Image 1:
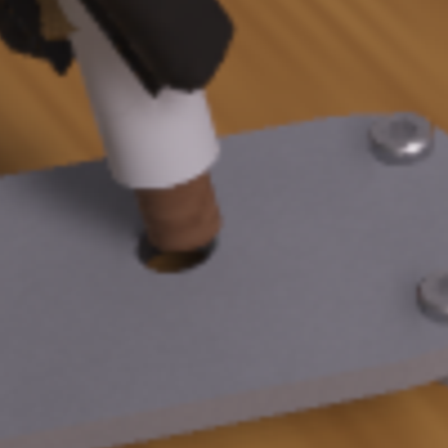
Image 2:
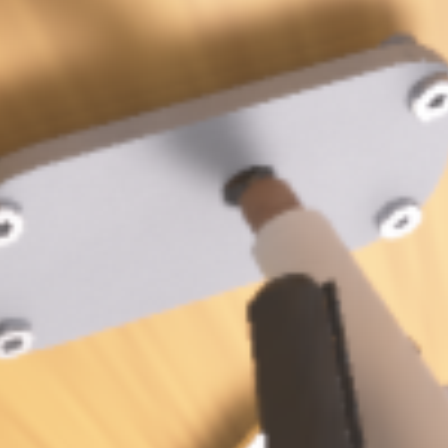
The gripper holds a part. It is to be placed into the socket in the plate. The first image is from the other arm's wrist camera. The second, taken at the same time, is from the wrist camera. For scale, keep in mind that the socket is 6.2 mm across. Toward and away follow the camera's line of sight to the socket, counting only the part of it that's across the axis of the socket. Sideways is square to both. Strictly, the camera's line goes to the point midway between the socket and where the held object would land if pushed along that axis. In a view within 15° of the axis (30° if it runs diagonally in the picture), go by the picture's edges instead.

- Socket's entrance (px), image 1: (174, 245)
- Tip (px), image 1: (186, 231)
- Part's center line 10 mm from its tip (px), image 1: (154, 122)
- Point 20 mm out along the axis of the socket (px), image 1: (132, 39)
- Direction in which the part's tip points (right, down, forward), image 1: [0.13, 0.74, 0.66]
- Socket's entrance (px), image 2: (249, 187)
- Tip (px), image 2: (264, 198)
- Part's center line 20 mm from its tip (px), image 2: (351, 337)
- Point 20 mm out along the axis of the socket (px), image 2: (344, 339)
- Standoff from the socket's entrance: 2 mm
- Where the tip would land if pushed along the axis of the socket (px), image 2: (257, 187)
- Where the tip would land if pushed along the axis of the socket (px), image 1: (189, 246)
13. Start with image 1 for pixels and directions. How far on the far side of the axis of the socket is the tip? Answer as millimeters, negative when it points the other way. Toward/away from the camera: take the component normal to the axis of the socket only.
0
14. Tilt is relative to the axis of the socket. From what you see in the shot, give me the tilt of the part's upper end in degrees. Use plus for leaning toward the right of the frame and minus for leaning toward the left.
-4.4°
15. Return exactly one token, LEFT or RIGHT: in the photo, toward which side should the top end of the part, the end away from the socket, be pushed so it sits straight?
RIGHT
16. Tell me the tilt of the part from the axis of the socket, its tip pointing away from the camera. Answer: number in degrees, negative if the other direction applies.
-8.4
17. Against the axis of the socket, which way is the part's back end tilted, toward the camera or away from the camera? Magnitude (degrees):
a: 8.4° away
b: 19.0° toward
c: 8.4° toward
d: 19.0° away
a
